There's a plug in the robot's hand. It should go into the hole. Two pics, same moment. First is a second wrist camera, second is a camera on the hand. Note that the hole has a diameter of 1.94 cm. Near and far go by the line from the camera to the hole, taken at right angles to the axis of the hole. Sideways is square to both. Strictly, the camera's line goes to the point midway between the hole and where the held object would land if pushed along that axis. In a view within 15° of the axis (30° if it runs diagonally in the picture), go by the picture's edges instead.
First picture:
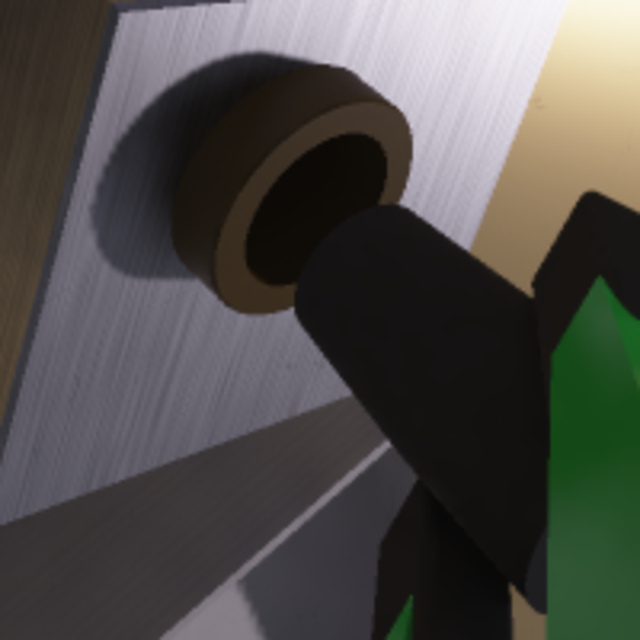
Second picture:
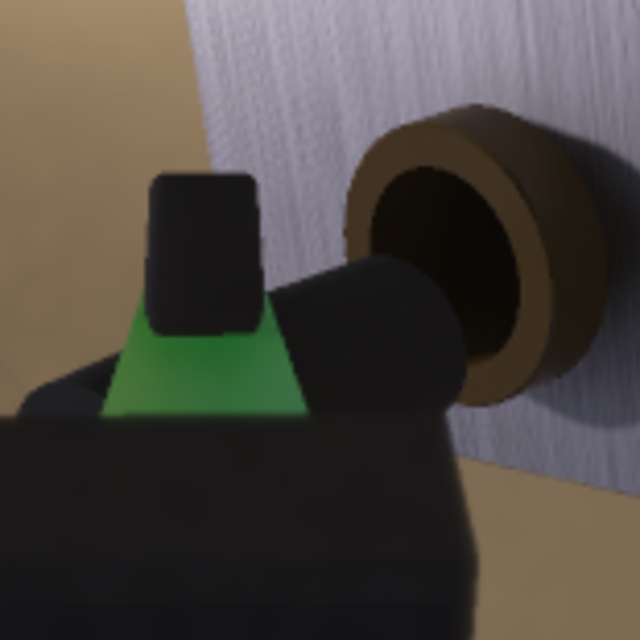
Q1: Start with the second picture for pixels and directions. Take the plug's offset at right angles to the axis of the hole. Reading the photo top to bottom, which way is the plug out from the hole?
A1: Toward the bottom
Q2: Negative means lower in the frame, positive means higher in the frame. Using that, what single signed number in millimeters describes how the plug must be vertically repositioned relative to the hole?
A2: +4.4 mm
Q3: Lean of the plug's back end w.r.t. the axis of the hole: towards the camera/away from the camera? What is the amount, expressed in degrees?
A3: Towards, 5°
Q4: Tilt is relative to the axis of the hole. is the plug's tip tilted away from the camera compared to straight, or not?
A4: yes
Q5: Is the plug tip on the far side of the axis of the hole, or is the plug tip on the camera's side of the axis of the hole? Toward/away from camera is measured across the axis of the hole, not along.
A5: Camera's side
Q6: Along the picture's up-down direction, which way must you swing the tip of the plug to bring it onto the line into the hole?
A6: Downward
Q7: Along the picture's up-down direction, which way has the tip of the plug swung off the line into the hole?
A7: Upward
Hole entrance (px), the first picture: [318, 210]
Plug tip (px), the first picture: [360, 271]
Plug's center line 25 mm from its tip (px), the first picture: [525, 432]
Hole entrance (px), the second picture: [442, 268]
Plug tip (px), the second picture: [396, 339]
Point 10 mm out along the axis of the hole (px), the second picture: [365, 298]
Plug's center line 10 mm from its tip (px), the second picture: [321, 379]
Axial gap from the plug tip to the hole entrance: 12.4 mm
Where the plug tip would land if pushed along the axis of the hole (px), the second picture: [492, 299]
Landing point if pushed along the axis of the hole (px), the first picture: [282, 201]
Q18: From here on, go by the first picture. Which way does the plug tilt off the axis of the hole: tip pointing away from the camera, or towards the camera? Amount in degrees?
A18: Away, 6°
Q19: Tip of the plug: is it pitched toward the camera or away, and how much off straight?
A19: Away, 6°
